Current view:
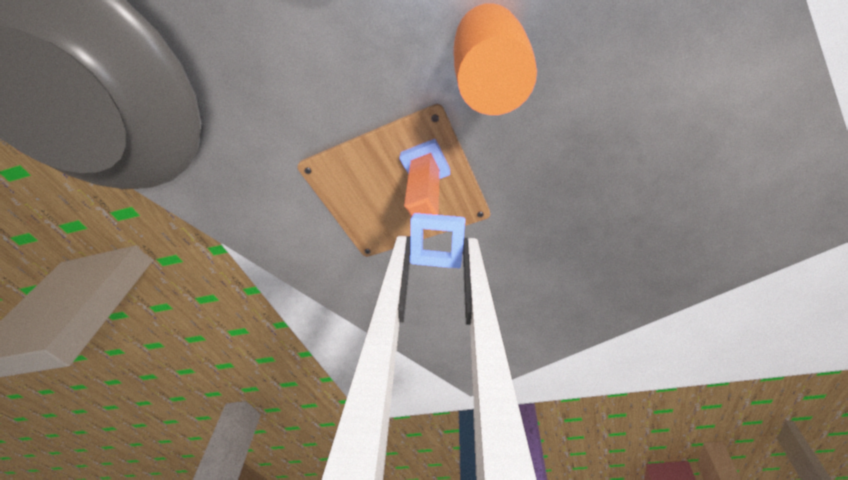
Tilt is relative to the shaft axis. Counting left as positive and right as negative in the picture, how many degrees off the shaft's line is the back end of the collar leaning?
6°
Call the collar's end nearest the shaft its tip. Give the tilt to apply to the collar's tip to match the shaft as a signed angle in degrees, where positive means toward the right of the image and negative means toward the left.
-6°
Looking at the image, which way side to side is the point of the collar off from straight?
Right
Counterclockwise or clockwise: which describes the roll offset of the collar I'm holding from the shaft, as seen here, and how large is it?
Clockwise, 25°.
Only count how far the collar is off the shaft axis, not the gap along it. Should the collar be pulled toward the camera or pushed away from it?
pushed
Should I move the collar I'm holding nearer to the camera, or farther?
I should move it farther.
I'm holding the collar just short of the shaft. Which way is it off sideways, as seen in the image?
Right.
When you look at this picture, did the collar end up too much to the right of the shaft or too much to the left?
right
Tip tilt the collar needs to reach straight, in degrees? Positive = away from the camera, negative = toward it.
-13°
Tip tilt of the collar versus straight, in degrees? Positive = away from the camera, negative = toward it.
+13°
